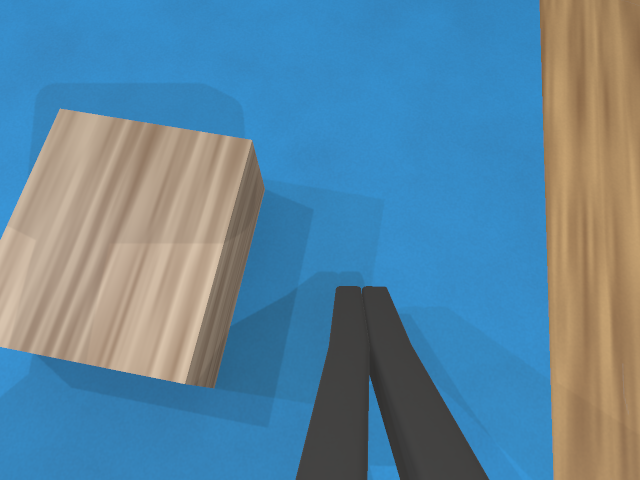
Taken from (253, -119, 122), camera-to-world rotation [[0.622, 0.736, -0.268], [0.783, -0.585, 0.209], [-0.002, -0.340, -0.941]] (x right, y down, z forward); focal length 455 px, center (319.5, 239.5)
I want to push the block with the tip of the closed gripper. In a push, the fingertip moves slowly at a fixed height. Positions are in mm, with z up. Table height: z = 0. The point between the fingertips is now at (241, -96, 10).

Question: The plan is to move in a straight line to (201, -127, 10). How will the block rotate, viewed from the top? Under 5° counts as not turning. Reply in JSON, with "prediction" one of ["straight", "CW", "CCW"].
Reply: {"prediction": "straight"}

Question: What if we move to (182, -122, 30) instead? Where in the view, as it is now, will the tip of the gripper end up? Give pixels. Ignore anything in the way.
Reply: (114, 153)
